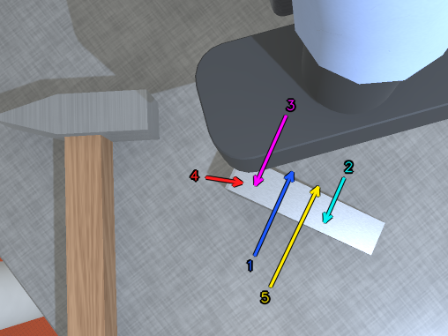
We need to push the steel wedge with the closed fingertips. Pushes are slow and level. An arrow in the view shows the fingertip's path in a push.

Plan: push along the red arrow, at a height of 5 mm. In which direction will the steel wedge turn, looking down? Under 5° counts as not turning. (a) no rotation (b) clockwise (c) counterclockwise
a
